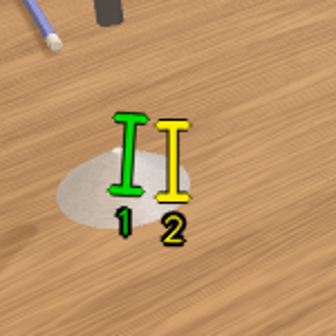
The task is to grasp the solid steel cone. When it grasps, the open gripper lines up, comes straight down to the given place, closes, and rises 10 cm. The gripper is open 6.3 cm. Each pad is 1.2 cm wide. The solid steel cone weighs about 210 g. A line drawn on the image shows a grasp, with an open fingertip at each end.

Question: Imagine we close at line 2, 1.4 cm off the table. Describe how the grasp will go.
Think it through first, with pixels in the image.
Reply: Open fingertips: (173, 125) and (172, 197)
Way in: clear.
Between the pads: nothing. They close 0.4 cm short of it.
Answer: The fingers miss it, and close on air.
